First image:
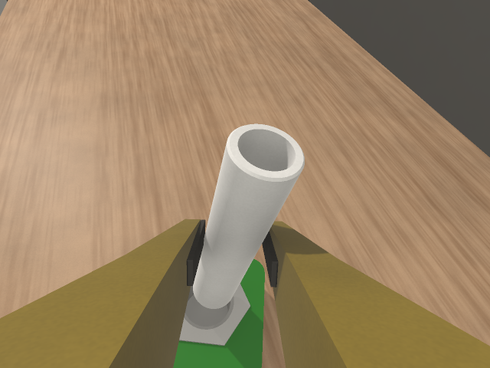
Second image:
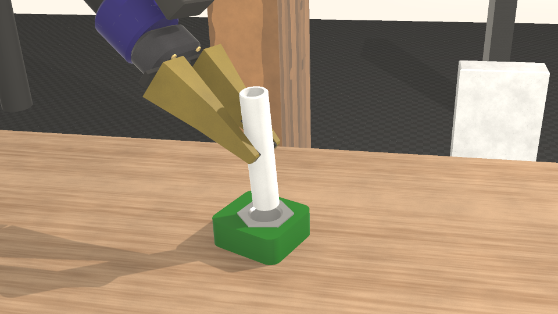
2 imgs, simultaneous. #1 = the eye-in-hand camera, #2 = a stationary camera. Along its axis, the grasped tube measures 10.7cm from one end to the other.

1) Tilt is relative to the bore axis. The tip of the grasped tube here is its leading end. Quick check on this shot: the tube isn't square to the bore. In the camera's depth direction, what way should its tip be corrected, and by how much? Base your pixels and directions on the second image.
Toward the camera, 4°

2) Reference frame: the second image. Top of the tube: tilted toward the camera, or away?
Toward

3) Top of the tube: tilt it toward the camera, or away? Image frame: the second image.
Away

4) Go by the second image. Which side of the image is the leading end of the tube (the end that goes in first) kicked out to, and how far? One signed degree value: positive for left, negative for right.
-3°

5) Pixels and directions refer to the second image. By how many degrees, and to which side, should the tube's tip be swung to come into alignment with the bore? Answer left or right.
3 degrees, left

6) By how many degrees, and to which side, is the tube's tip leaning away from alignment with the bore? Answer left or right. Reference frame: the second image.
3 degrees, right

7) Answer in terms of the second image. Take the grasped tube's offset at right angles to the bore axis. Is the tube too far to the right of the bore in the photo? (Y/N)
Y

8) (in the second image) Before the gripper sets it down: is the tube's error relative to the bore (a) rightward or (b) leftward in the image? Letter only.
a

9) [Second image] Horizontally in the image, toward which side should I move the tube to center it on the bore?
The left.

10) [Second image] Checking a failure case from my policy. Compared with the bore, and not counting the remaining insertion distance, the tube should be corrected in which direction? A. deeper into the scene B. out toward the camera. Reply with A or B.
A

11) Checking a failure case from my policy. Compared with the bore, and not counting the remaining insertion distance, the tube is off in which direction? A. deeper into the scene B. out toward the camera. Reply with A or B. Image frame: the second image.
B
